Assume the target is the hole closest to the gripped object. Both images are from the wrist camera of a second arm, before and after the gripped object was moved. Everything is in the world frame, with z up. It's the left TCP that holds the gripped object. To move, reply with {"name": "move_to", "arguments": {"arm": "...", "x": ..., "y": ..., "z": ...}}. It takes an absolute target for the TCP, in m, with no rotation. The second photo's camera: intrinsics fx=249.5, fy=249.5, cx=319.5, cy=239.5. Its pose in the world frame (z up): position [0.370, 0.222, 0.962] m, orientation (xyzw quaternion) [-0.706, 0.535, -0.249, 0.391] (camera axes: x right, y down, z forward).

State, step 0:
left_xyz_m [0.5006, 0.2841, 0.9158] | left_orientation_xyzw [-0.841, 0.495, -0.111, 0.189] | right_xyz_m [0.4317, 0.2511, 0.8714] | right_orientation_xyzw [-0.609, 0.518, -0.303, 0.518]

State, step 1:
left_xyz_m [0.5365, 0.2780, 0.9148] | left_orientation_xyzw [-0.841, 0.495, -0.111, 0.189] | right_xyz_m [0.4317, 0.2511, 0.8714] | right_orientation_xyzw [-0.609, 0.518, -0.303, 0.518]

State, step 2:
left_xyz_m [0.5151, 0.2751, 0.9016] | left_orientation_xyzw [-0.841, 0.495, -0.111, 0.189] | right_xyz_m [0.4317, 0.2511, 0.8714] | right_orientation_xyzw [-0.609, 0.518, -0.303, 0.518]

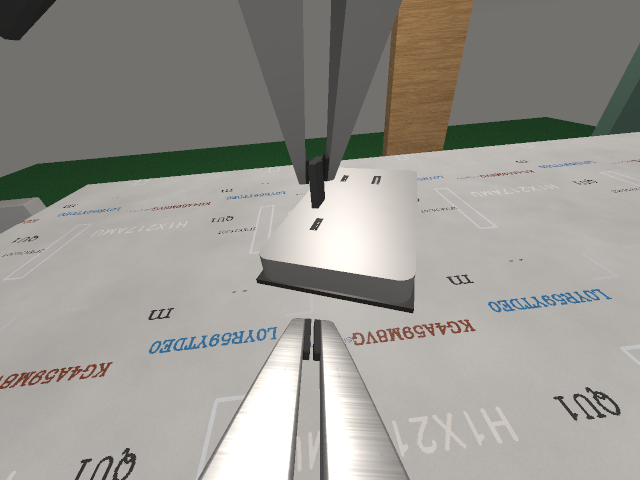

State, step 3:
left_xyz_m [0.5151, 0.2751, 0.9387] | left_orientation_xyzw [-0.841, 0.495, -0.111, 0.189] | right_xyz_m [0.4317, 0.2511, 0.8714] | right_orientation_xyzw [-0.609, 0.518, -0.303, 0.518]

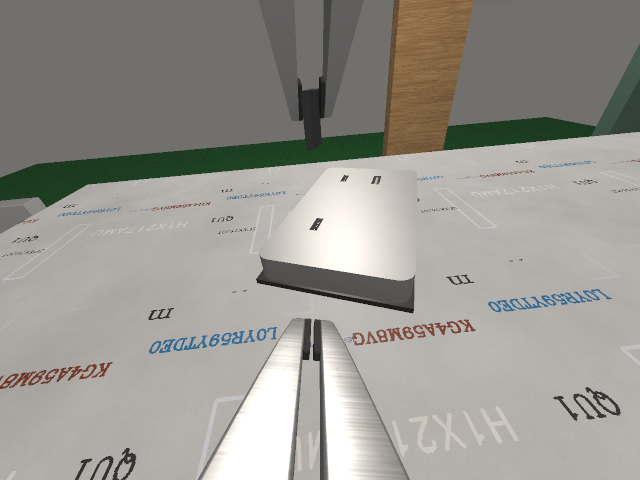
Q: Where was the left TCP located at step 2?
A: [0.5151, 0.2751, 0.9016]

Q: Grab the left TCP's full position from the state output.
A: [0.5151, 0.2751, 0.9387]
